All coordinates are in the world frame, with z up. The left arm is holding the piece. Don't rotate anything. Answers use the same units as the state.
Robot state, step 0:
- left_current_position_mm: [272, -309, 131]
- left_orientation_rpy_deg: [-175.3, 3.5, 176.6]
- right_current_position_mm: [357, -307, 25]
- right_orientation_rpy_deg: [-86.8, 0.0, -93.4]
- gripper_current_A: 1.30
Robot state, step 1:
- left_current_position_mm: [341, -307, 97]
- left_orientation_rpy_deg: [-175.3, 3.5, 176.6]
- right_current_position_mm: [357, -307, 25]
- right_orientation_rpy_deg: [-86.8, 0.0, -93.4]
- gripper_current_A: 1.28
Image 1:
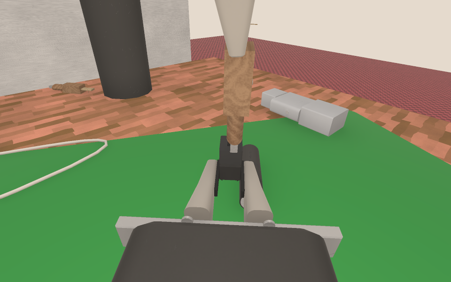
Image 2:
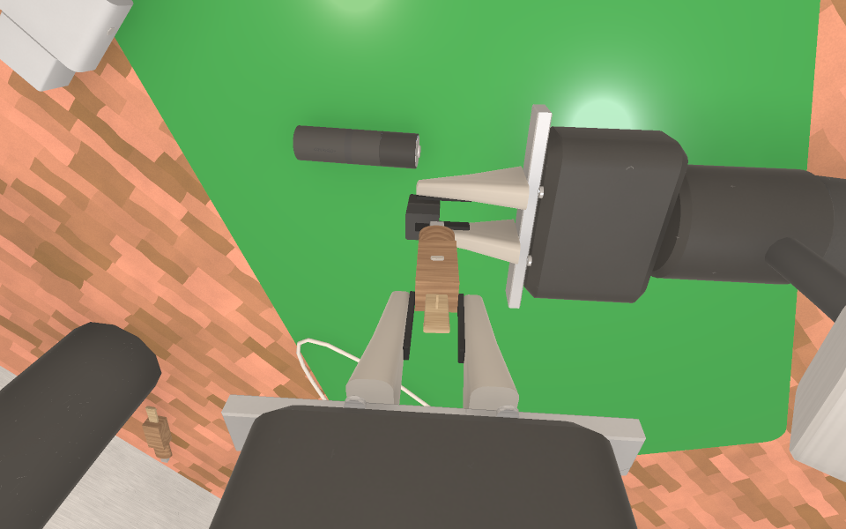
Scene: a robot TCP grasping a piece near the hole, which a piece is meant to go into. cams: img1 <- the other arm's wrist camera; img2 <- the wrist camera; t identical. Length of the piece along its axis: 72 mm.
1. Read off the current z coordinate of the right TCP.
25

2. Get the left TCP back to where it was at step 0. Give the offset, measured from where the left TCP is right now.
[-69, -2, 34]
